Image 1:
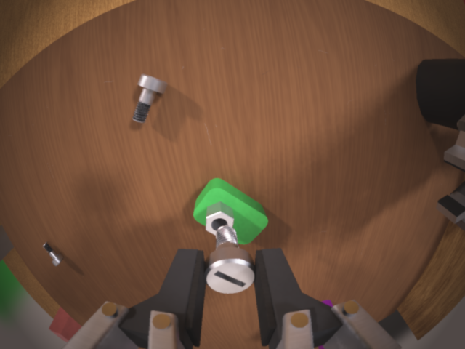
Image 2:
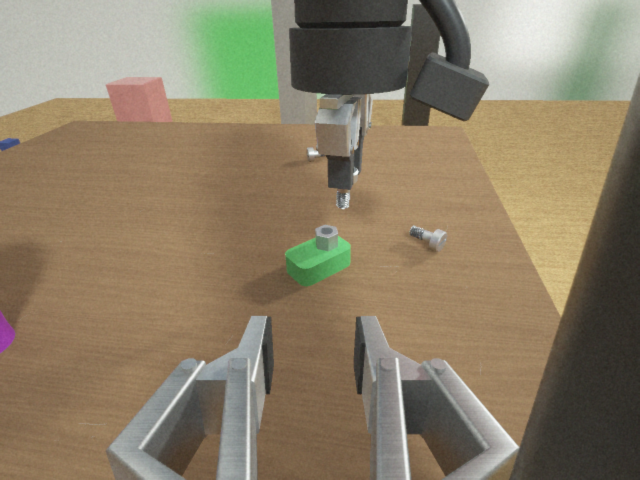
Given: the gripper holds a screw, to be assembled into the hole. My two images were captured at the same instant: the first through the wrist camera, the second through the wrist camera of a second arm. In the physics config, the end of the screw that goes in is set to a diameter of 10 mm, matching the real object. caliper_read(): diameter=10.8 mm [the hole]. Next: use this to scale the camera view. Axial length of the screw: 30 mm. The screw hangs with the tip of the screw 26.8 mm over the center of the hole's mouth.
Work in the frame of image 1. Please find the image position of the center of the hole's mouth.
(219, 225)

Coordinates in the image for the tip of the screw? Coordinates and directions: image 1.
(225, 233)

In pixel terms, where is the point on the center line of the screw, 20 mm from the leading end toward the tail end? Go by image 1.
(228, 261)

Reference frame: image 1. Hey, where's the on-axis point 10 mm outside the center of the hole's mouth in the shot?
(219, 234)

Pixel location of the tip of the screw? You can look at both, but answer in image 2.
(342, 205)

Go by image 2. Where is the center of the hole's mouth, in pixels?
(326, 230)

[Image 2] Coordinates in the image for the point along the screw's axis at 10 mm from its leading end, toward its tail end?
(343, 194)

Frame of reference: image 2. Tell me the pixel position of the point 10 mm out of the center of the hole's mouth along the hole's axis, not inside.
(326, 220)

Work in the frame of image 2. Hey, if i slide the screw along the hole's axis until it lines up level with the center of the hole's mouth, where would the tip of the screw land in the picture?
(342, 235)

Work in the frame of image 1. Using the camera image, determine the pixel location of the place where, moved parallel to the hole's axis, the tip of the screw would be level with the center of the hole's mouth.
(223, 206)

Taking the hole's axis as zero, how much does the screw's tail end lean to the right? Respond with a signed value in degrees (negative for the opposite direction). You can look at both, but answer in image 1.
1

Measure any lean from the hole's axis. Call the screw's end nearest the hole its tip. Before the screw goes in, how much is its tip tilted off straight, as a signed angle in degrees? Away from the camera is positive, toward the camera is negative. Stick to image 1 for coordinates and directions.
+3°

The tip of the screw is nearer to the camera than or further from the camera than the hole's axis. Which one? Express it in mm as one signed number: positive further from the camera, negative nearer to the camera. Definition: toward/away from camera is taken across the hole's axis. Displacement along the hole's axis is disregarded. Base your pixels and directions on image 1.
-13.8

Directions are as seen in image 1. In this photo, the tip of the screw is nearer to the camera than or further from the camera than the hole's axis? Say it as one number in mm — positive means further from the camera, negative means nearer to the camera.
-13.8
